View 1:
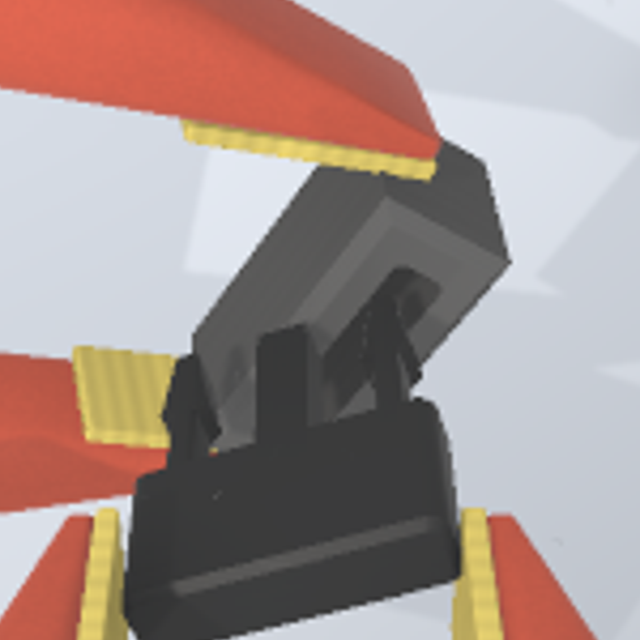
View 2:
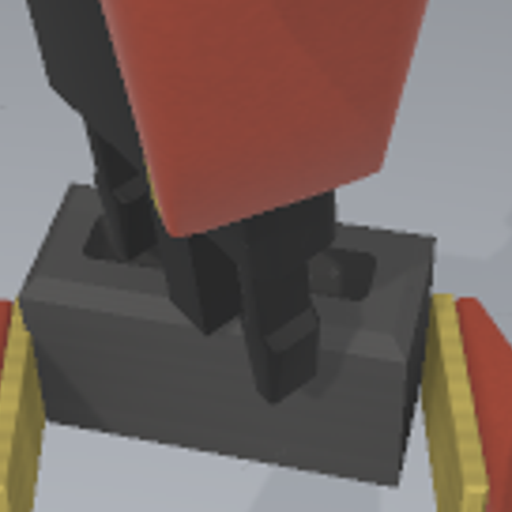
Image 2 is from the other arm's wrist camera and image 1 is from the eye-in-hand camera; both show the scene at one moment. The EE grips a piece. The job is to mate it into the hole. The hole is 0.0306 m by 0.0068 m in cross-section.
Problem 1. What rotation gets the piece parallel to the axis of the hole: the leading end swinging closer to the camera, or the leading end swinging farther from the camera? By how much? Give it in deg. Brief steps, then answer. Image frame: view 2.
Leading end at [212, 306]
10 mm back along its center line: [200, 243]
If it were straight, that would be at [206, 237]
The difference has a component of 5.5 px closer to the camera
At about 7.58 px/mm, that's 5.5 / 7.58 = 0.7 mm
Its back end leans asin(0.7 / 10) = 4° that way, so its leading end points farther from the camera
Final answer: 4 deg closer
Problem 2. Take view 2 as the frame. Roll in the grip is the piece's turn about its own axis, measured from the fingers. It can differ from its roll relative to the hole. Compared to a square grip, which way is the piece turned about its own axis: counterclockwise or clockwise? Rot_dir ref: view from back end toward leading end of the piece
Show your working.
Across its leading end, its midline runs from [188, 322] to [235, 290]
Square in the fingers, that would run from [184, 315] to [239, 297]
So it's rolled about 19° counterclockwise
Final answer: counterclockwise
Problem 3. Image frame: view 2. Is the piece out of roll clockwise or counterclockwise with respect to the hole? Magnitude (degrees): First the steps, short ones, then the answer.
Across its leading end, its midline runs from [188, 322] to [235, 290]
Matched to the hole, that would run from [204, 329] to [219, 283]
So it's rolled about 38° clockwise
Final answer: 38 deg clockwise
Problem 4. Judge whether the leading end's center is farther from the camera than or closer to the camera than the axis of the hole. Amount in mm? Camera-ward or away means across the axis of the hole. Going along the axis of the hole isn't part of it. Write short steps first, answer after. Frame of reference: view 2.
View 2: leading end at [212, 306], hole at [228, 255]
View 1: leading end at [289, 346], hole at [346, 366]
Let g be the gap along the axis, d the offset away from view 2's camera, and s the offset to the right in view 2
s ≈ -2.0 mm
In view 2 it looks -5.0 mm out along the axis: 0.68 g + 0.73 d + 0.01 s = -5.0
In view 1 it looks -6.2 mm across the axis (right is positive): 0.93 d - 0.38 s = -6.2
Solving: g = 0.7 mm, d = -7.5 mm
Final answer: 7.5 mm closer
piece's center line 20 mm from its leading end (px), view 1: [290, 450]
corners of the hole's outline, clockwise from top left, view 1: [398, 262], [446, 287], [299, 461], [253, 440]
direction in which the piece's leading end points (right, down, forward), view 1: [0.03, -0.65, 0.76]
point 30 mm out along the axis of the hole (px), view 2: [212, 24]
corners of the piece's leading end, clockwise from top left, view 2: [112, 245], [157, 216], [320, 372], [272, 406]
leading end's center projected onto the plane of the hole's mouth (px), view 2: [212, 311]
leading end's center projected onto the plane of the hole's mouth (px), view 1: [289, 342]
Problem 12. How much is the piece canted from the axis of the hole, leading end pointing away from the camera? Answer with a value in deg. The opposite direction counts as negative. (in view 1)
4
